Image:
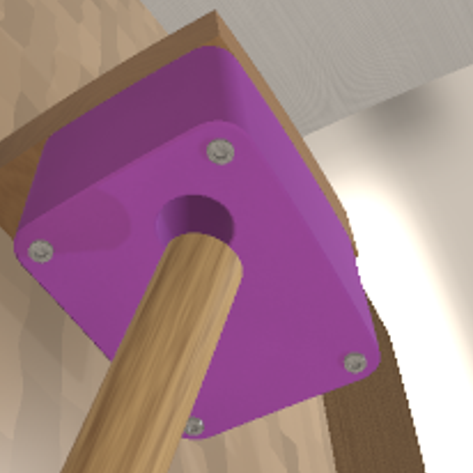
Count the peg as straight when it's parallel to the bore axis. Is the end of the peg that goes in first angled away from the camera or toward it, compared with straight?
toward
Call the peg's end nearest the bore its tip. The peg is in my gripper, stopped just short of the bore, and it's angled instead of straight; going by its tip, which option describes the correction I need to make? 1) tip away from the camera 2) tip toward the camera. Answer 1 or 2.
1
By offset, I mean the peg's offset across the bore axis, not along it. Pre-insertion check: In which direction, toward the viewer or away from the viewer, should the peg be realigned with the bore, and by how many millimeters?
Away from the viewer, 1.4 mm
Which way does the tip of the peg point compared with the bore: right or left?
Right
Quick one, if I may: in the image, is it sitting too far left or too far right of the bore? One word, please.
right
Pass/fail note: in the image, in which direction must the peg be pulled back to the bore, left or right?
Left
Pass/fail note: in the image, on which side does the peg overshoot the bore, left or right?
Right
